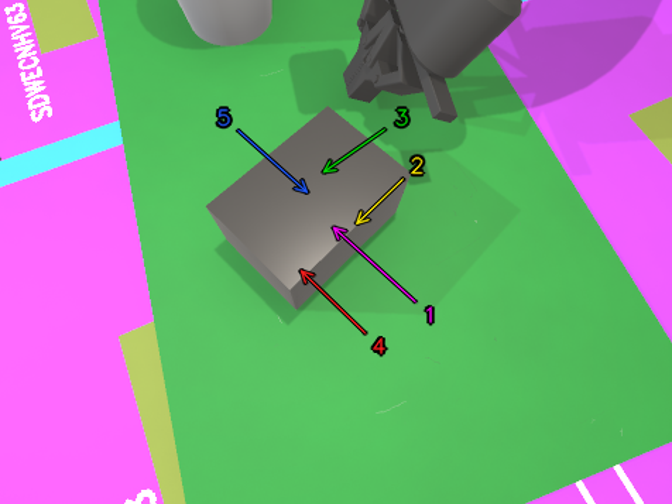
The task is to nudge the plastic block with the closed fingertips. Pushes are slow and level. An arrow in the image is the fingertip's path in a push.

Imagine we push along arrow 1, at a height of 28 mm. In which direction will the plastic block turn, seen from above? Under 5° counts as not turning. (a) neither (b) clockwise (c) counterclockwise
a
